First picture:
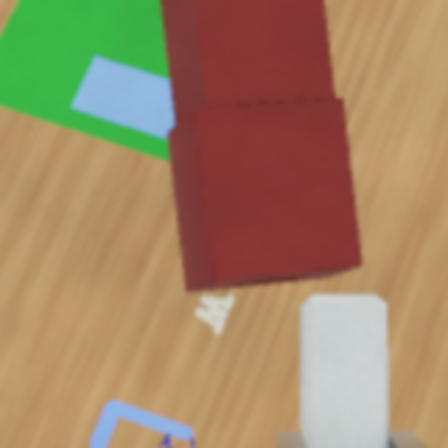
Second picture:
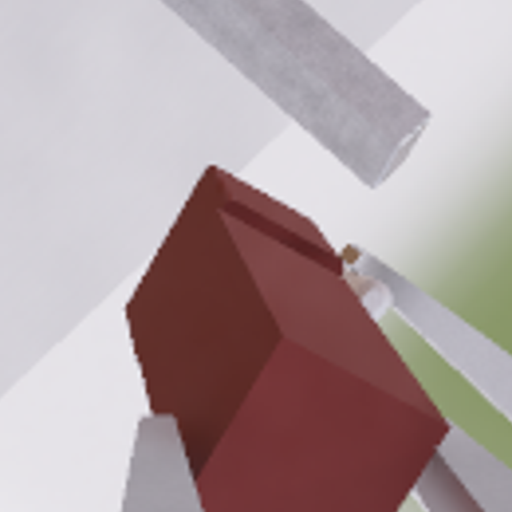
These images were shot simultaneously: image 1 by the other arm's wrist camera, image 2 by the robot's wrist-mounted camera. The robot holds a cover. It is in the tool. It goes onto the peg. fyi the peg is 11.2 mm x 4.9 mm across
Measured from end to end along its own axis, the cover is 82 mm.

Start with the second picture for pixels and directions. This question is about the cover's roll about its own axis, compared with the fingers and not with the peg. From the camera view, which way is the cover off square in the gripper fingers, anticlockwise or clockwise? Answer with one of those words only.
clockwise
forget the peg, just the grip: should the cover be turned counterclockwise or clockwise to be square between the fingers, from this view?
counterclockwise
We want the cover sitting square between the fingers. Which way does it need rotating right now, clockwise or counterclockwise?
It needs rotating counterclockwise, by 28°.
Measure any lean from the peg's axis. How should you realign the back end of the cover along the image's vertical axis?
Tilt it up
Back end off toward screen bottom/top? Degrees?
Toward screen bottom, 10°
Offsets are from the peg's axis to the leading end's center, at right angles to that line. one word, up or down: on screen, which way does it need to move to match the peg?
down
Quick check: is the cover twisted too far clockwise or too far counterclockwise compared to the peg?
counterclockwise
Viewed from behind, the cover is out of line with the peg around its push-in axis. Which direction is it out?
Counterclockwise
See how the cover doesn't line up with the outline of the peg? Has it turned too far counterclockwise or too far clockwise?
counterclockwise
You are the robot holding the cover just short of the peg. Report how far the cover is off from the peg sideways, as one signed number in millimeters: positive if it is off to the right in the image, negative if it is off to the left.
-19 mm
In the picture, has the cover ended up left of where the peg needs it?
Yes
